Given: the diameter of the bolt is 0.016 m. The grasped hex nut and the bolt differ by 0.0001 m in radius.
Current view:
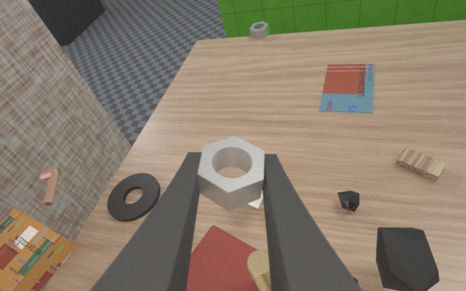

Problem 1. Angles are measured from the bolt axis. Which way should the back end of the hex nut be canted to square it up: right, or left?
It should be canted left.
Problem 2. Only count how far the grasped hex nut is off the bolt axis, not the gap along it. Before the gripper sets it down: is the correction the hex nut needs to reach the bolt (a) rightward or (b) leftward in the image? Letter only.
b
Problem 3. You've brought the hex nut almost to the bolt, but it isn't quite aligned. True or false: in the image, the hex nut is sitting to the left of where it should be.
False
